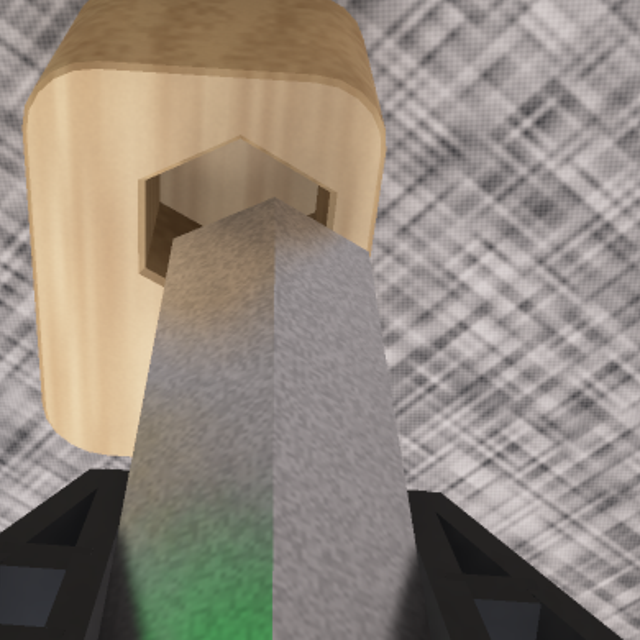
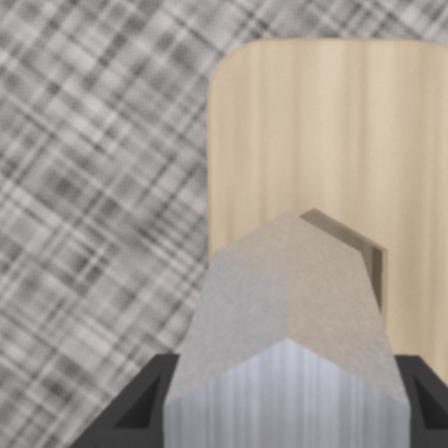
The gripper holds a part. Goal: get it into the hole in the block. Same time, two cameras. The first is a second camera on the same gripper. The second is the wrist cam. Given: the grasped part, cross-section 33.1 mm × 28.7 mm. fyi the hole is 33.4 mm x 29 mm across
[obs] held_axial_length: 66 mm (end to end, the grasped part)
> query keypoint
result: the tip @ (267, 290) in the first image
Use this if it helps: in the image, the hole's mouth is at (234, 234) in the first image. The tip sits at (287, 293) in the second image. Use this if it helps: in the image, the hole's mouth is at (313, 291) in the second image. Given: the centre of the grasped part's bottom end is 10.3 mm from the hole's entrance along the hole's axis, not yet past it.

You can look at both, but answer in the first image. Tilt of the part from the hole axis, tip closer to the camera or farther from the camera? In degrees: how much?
0 degrees
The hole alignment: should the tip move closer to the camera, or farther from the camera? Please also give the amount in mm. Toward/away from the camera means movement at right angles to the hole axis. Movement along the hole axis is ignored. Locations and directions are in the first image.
3 mm closer
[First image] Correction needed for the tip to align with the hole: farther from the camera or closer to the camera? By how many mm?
3 mm closer
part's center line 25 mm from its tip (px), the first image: (264, 411)
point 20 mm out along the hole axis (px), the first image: (228, 313)
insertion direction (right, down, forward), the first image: [0.04, -0.47, 0.88]
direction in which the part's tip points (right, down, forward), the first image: [0.04, -0.47, 0.88]
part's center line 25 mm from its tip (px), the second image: (287, 341)
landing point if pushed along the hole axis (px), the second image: (287, 277)
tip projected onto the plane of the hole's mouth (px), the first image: (267, 251)
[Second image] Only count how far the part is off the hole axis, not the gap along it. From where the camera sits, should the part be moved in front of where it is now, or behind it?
behind
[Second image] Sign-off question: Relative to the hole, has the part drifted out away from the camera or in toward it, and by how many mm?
In toward the camera, 3 mm
